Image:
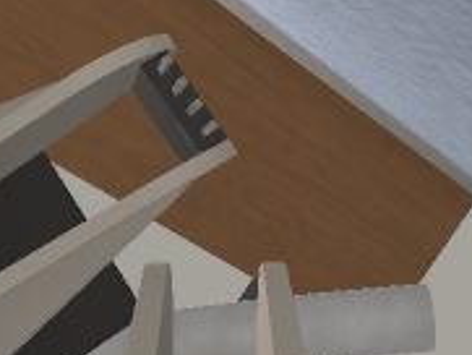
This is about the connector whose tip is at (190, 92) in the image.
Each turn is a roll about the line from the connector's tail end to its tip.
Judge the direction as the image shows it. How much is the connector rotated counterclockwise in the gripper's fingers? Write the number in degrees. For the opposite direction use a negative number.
4
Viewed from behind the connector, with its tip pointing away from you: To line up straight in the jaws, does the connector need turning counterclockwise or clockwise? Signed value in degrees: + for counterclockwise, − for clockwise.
4
